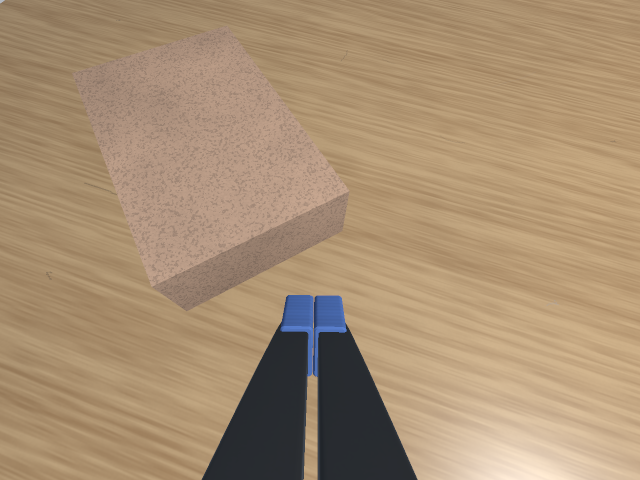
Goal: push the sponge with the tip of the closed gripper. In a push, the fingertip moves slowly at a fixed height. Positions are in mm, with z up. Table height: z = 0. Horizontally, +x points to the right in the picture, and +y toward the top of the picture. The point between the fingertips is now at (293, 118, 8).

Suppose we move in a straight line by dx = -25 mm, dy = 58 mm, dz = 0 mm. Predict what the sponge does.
It slides, and turns counterclockwise by about 10° (seen from above).
